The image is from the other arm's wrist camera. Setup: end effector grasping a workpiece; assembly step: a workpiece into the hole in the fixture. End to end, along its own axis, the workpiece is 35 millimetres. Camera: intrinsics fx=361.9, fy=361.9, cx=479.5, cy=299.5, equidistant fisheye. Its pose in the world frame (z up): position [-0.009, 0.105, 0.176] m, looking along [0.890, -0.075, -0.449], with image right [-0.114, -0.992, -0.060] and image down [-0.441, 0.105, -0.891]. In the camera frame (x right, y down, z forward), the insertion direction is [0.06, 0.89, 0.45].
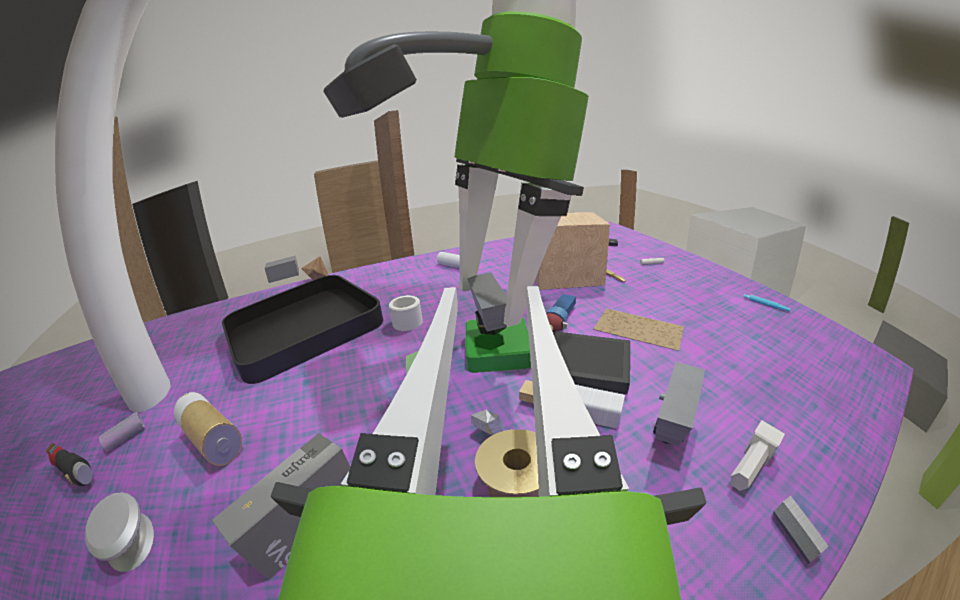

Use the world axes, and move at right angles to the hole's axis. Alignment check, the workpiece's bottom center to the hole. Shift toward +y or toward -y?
+y
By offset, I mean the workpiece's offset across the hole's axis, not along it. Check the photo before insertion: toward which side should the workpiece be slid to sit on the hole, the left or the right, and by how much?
The left, 2.7 mm
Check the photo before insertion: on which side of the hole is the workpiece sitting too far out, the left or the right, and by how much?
The right, 2.7 mm
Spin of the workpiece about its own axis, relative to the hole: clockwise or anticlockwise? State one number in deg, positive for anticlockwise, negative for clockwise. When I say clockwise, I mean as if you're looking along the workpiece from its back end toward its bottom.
10
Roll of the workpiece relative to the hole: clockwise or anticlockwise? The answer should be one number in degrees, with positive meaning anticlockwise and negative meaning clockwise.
10
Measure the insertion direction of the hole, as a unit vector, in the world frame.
[0.00, 0.00, -1.00]
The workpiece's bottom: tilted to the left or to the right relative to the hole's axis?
Right
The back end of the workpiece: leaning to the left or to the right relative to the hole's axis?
Left
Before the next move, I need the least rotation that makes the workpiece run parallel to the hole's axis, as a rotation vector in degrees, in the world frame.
[4, 1, 0]
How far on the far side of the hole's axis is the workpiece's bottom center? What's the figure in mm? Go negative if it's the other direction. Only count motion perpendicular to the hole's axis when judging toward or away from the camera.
8.3
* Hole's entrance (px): x=489, y=340
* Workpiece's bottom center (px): x=491, y=327
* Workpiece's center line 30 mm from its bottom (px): x=487, y=294
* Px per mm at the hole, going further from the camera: 0.7
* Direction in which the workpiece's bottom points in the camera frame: [0.12, 0.88, 0.47]
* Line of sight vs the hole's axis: 57°
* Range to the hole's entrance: 29.2 cm
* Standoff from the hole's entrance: 7.4 mm
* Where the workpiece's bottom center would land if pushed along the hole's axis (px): x=492, y=335
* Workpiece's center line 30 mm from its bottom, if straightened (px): x=490, y=294
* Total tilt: 4°
